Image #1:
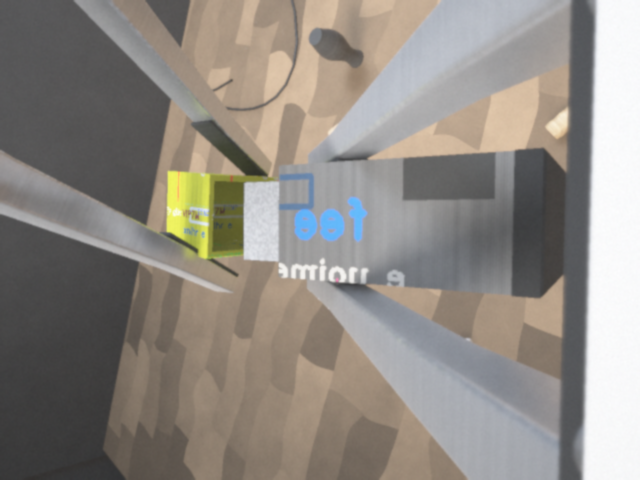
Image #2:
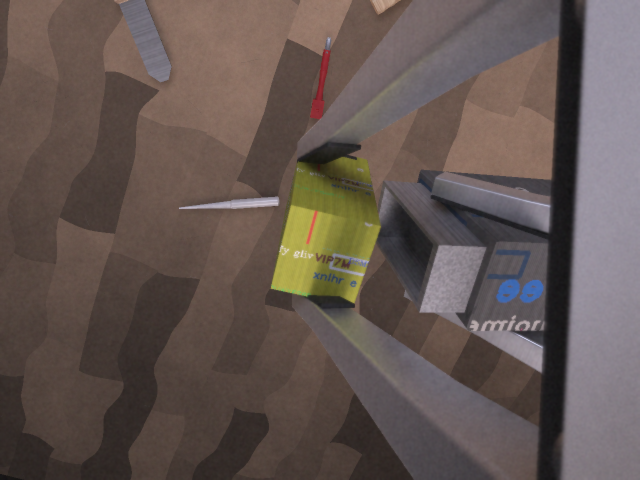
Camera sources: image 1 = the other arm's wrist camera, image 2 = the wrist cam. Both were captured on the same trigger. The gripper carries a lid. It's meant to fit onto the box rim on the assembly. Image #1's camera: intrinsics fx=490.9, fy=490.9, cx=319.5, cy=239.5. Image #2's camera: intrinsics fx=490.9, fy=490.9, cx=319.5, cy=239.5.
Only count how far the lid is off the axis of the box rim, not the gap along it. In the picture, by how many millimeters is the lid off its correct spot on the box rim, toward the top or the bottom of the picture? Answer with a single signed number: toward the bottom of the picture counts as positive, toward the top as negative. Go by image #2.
-4.2 mm

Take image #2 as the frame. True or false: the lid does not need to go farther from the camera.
True

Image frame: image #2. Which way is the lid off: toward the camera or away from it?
Away from the camera, 3.8 mm.

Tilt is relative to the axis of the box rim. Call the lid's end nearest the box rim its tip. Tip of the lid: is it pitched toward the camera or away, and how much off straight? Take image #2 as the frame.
Toward, 8.5°

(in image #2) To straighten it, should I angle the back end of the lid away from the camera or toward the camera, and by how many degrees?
Toward the camera, 8.5 degrees

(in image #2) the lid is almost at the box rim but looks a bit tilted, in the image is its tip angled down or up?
its tip is angled down.
